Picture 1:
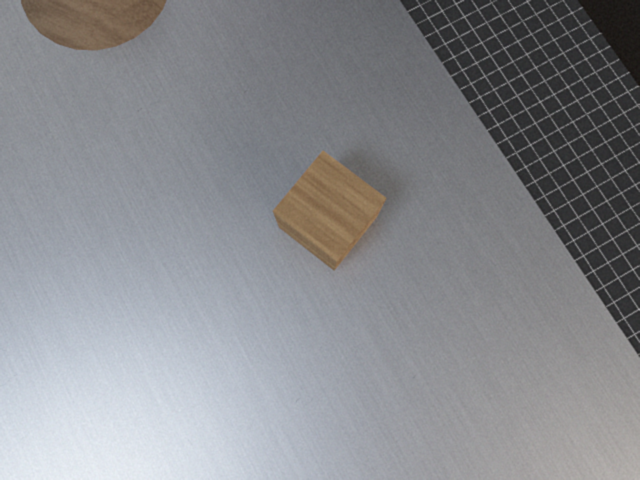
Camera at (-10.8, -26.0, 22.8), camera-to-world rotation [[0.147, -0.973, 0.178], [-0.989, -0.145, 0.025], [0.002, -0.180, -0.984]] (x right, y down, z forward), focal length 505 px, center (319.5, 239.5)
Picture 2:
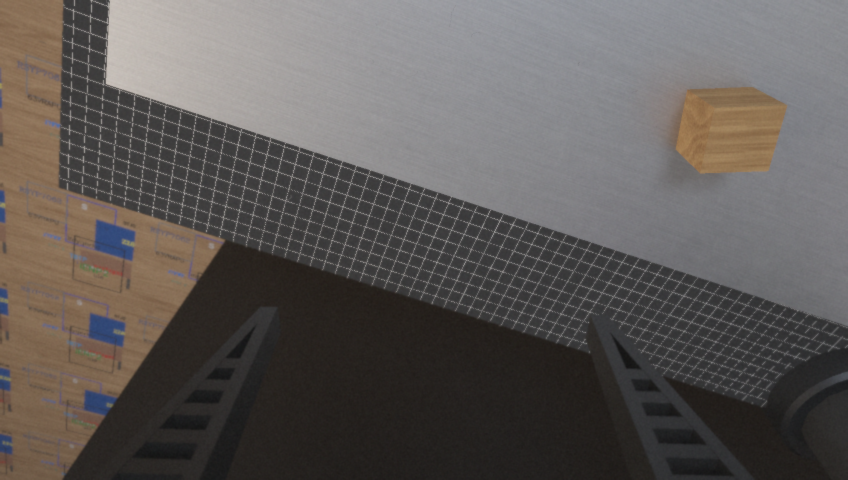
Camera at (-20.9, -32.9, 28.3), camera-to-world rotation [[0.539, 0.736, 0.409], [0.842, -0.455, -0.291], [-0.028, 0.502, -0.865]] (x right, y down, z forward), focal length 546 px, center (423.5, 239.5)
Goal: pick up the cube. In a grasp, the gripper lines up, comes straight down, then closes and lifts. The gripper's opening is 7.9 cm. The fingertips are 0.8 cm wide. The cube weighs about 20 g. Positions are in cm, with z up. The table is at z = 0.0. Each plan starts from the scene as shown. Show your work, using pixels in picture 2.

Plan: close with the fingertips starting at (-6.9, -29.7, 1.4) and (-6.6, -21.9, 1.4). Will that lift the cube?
Open fingertips: (638, 150) and (799, 71)
Their height above the table: 1.4 cm
Way in: clear.
The fingers overlap it by 1.8 cm from their tips.
Width at the pads: 3.5 cm
Once gripped, the pads press on it about 10° from head-on.
Weight: about 20 g
Center of mass: (726, 129), 1.1 cm horizontally from the middle of where it's gripped
The pads can hold that.
Answer: Yes.

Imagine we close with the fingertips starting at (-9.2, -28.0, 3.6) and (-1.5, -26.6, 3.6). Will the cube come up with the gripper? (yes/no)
Open fingertips: (671, 106) and (752, 221)
Their height above the table: 3.6 cm
Way in: clear.
Between the pads: nothing. They close 0.4 cm short of it.
Answer: no

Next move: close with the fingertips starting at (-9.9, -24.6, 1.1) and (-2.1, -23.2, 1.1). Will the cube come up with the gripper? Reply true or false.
Open fingertips: (717, 41) and (792, 158)
Their height above the table: 1.1 cm
Way in: clear.
The fingers overlap it by 2.1 cm from their tips.
They meet a corner or a slope.
That's too steep for friction to hold.
Answer: false

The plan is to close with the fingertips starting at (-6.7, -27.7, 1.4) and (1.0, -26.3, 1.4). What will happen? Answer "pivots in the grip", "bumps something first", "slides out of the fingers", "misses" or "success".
Open fingertips: (678, 131) and (751, 233)
Their height above the table: 1.4 cm
Way in: clear.
The fingers overlap it by 1.9 cm from their tips.
They meet a corner or a slope.
That's too steep for friction to hold.
Answer: slides out of the fingers

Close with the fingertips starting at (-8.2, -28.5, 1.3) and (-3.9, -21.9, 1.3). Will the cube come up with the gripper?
Open fingertips: (650, 116) and (811, 119)
Their height above the table: 1.3 cm
Way in: clear.
The fingers overlap it by 2.0 cm from their tips.
Width at the pads: 3.2 cm
Once gripped, the pads press on it head-on.
Weight: about 20 g
Center of mass: (726, 129), 0.5 cm horizontally from the middle of where it's gripped
The pads can hold that.
Answer: Yes

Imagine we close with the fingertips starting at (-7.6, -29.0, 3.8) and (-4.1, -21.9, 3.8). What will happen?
Open fingertips: (663, 148) and (841, 133)
Their height above the table: 3.8 cm
Way in: clear.
Between the pads: nothing. They close 0.5 cm short of it.
Answer: The fingers miss it, and close on air.

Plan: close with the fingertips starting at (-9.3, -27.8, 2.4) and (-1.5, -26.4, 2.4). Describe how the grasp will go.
Open fingertips: (665, 96) and (744, 208)
Their height above the table: 2.4 cm
Way in: clear.
The fingers overlap it by 0.8 cm from their tips.
They meet a corner or a slope.
That's too steep for friction to hold.
Answer: It slips out as the fingers close.
